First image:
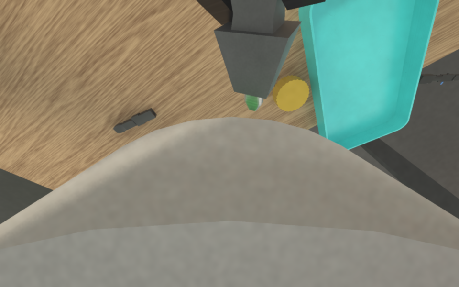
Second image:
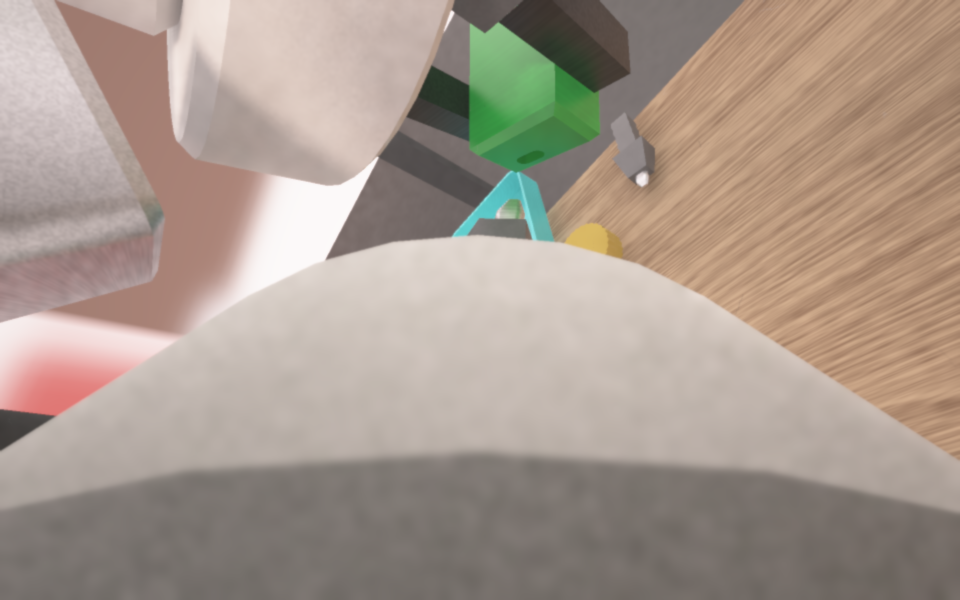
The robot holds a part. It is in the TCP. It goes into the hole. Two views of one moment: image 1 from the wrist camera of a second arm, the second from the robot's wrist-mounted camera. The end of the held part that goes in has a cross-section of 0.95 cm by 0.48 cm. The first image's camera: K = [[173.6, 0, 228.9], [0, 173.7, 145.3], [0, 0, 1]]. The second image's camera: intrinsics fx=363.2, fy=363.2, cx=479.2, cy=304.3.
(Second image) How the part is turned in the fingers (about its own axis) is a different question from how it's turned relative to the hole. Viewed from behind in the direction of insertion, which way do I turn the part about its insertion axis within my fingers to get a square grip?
Clockwise
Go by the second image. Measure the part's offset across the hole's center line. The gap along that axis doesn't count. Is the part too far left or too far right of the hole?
left
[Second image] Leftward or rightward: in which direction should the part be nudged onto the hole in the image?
Rightward
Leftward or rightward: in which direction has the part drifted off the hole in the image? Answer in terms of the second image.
Leftward
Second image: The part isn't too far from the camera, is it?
Yes, it is.
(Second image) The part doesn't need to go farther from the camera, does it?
No, it doesn't.
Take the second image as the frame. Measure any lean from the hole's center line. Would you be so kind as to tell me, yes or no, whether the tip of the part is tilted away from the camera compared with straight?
Yes
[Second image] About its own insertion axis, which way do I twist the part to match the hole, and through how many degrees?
Counterclockwise, through 26 degrees.
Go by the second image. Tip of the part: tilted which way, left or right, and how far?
12° to the right
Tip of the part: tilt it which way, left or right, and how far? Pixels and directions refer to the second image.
12° to the left
